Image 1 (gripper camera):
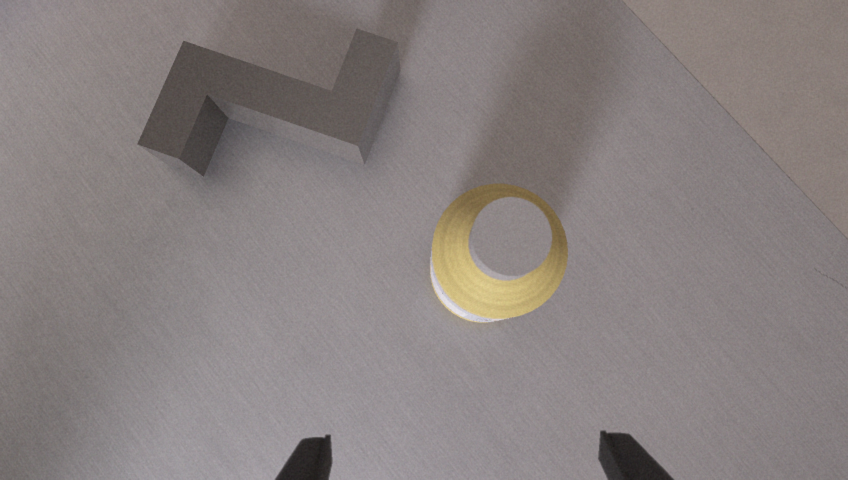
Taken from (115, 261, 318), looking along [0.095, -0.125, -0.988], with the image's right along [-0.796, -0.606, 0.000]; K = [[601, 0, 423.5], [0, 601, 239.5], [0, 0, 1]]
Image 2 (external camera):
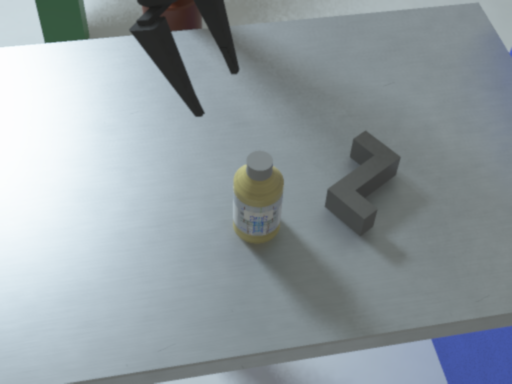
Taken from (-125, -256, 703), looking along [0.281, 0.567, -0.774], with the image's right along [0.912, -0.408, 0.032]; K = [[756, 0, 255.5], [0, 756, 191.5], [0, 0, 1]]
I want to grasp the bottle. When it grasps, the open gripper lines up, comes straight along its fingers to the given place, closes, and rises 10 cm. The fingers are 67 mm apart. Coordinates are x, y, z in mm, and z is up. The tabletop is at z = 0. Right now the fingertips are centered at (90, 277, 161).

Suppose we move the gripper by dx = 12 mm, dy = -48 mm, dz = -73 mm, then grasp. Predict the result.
It slips out as the fingers close.

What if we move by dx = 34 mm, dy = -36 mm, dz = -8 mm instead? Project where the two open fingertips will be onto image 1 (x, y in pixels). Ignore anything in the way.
(321, 258) and (562, 255)

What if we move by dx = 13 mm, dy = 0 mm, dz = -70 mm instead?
(332, 390) and (514, 387)

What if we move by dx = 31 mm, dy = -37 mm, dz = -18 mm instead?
(336, 265) and (565, 262)

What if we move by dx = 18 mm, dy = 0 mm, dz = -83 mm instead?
(327, 379) and (499, 376)
